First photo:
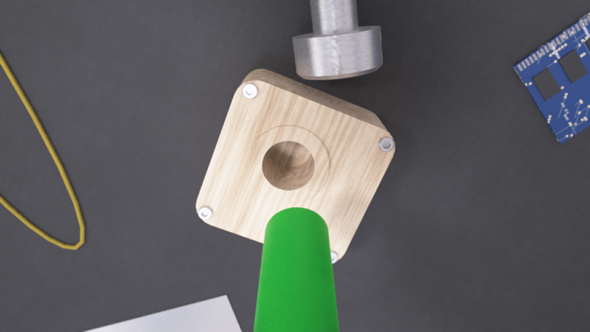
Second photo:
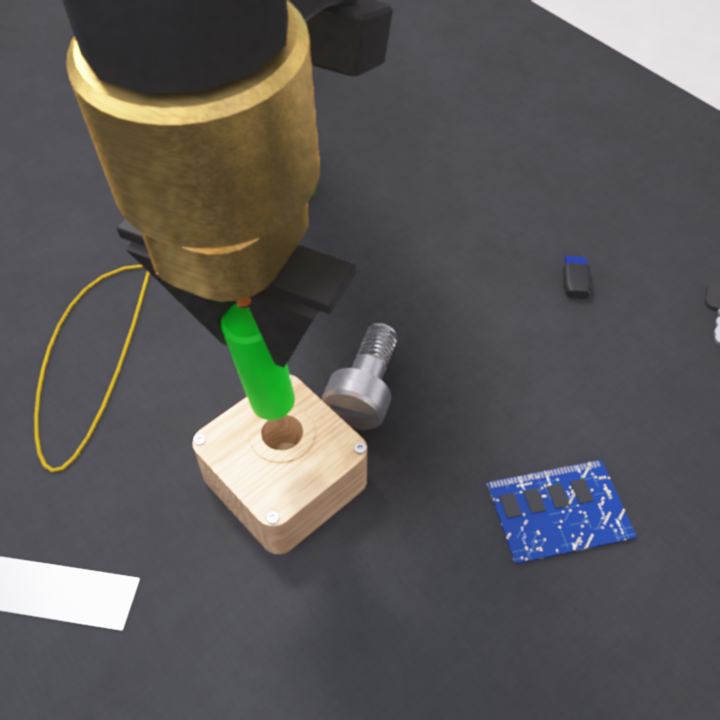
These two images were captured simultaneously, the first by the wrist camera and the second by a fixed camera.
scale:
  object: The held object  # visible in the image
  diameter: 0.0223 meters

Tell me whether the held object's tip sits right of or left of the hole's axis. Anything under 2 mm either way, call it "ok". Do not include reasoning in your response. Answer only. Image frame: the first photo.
Right

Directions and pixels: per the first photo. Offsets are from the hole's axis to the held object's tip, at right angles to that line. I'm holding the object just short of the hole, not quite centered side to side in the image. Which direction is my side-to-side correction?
Leftward.

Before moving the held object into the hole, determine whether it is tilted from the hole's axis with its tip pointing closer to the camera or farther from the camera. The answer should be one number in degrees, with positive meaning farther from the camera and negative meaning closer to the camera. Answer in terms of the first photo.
-7

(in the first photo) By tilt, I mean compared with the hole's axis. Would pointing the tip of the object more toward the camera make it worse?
Yes
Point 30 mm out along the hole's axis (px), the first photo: (287,193)
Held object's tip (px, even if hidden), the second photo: (273,401)
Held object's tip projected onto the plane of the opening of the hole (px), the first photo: (296,184)
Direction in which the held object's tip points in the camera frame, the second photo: [0.06, 0.52, 0.85]
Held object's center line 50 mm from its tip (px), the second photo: (256,348)
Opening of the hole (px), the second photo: (282,432)
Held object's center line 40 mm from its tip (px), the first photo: (296,316)

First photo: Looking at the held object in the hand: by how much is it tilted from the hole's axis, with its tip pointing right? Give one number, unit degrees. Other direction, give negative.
0
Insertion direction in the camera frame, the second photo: [0.00, 0.61, 0.79]
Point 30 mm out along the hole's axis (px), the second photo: (277,401)

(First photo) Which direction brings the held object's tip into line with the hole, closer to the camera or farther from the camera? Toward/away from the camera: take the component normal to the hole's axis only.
Closer

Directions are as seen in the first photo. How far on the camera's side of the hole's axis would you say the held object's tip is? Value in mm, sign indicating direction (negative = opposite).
-9
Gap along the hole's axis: 43 mm
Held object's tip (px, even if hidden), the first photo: (296,231)
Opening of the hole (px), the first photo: (288,166)
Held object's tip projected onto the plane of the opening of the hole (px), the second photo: (280,447)
